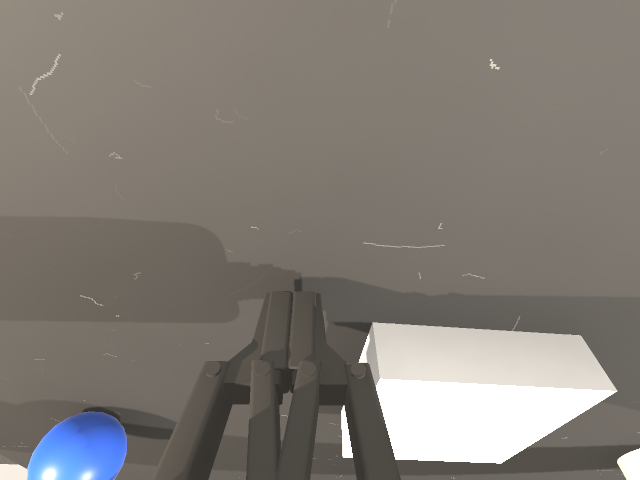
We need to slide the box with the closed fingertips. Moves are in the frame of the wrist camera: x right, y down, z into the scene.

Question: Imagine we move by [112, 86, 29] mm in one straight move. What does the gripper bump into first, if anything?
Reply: The box
